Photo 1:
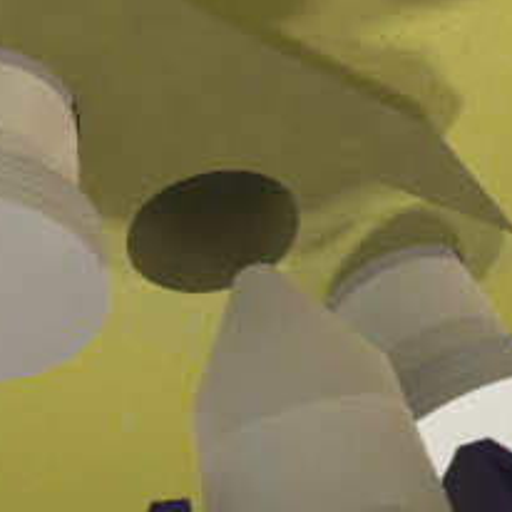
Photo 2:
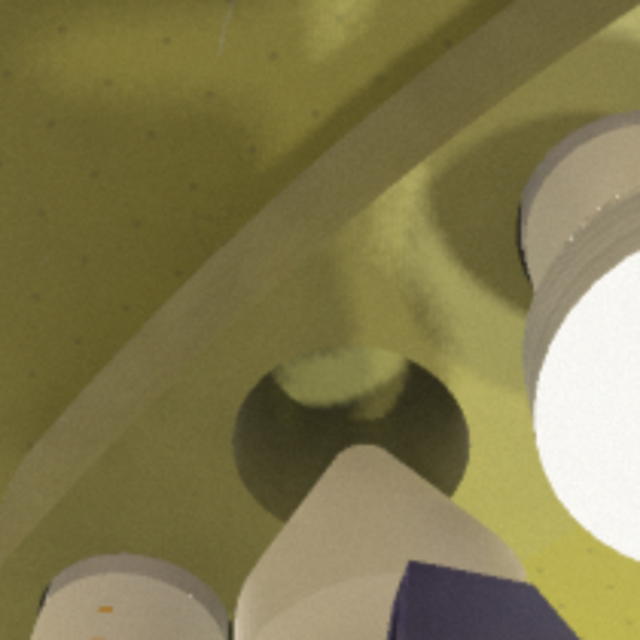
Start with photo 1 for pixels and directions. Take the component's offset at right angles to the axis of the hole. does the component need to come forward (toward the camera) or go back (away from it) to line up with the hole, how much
forward, 1.9 mm

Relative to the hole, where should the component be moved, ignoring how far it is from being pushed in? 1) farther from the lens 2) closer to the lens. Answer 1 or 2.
2

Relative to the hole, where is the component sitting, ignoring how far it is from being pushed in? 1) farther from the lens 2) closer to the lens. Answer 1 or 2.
1

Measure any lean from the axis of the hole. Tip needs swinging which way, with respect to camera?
Away from the camera.

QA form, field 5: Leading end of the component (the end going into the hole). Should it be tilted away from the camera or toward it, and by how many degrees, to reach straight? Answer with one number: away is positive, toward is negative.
6°

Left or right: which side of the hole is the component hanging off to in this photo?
right
